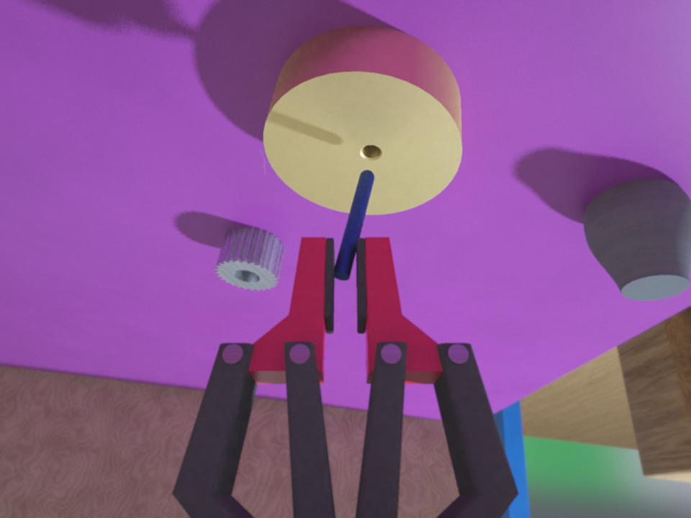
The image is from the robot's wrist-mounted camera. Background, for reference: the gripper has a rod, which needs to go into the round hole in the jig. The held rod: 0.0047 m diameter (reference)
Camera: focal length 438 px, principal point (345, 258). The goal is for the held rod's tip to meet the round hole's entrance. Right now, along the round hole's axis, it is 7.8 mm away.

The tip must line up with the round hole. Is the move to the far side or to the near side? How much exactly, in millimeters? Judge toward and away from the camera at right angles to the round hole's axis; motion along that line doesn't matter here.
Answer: 0.3 mm to the near side
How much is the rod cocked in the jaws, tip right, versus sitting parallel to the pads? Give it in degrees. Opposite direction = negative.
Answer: 12.8
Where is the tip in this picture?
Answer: (368, 171)
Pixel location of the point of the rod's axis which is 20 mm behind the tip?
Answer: (354, 224)
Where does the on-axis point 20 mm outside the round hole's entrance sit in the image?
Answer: (365, 203)
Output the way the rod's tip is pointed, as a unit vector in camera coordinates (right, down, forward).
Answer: [0.22, -0.84, 0.49]
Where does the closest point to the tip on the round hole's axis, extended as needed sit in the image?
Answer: (369, 171)
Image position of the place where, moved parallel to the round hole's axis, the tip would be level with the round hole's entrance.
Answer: (370, 153)
